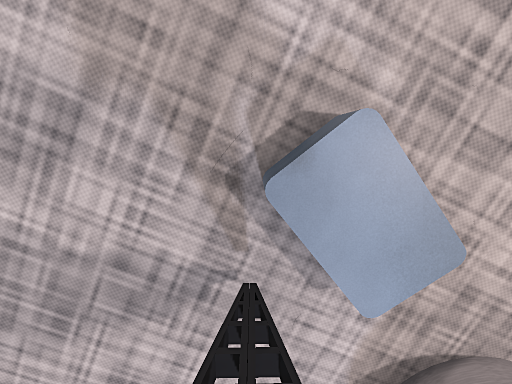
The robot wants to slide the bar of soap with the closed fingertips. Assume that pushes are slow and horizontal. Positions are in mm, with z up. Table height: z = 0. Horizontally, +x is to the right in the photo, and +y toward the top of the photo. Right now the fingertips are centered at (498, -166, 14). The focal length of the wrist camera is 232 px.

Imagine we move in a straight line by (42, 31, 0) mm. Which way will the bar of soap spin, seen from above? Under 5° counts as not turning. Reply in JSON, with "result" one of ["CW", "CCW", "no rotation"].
{"result": "no rotation"}
